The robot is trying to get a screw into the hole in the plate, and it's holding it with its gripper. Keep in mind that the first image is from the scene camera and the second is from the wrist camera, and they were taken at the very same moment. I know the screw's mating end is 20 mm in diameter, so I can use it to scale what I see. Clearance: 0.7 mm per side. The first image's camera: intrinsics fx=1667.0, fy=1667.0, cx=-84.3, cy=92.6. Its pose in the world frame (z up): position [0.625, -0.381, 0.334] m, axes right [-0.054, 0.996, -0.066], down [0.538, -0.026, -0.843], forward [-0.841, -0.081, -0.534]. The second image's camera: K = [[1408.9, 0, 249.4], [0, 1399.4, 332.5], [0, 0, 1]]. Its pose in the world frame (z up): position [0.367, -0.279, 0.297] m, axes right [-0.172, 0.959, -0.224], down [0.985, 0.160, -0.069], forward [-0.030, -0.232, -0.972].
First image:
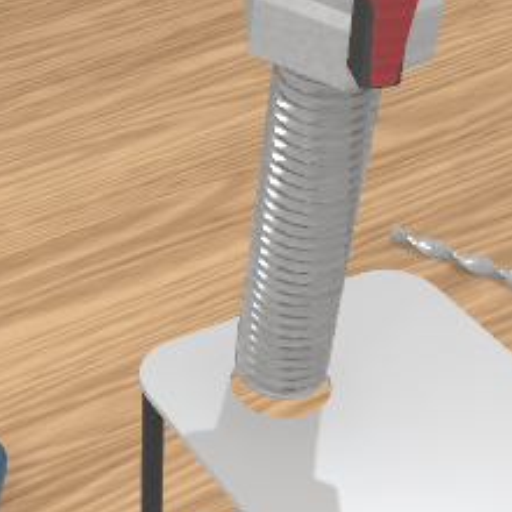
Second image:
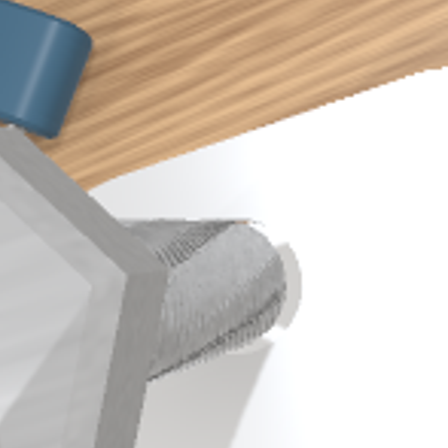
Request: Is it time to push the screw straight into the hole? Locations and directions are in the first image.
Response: No. Tilt the screw's tail end 3° left and 8° farther from the camera, pivoting on its leading end. Then slide it straight in.
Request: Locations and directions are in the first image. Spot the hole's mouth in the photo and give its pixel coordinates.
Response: (280, 383)
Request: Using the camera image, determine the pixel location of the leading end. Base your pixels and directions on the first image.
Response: (280, 365)
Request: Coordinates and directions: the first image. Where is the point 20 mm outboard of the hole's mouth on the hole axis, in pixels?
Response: (285, 311)
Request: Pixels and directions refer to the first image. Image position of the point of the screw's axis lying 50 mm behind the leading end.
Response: (307, 197)
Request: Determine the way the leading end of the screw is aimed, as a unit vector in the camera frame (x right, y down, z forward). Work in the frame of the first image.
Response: [0.04, 0.76, 0.65]
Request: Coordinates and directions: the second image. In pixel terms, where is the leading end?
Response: (224, 283)
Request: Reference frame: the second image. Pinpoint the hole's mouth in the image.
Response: (235, 286)
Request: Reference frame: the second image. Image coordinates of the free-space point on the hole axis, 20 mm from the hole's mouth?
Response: (202, 272)
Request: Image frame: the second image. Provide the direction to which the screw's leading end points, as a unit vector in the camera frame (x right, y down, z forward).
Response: [0.21, -0.08, 0.97]
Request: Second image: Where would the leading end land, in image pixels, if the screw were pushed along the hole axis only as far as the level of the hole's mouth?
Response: (232, 287)
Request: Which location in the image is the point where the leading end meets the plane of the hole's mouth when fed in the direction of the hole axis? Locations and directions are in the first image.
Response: (278, 383)
